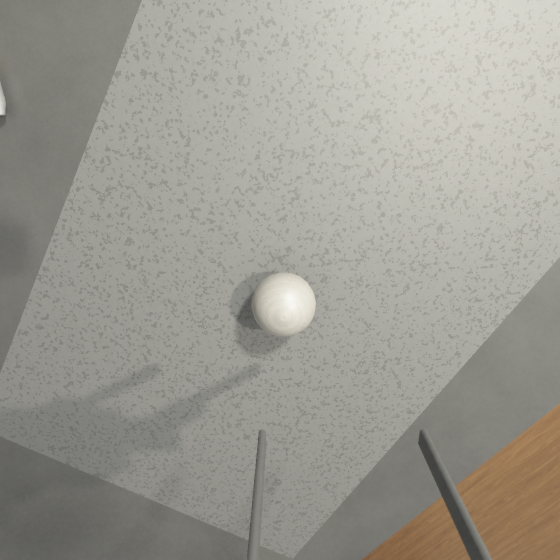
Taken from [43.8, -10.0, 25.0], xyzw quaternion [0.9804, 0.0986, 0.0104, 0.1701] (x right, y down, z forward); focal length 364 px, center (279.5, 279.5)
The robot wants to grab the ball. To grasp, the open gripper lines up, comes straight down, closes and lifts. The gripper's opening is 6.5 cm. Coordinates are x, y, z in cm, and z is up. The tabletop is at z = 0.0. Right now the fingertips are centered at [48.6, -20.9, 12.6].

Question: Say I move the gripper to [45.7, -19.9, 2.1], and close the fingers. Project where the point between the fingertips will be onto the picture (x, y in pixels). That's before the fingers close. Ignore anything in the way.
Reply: [282, 306]

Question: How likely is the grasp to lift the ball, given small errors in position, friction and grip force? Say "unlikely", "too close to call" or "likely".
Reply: likely
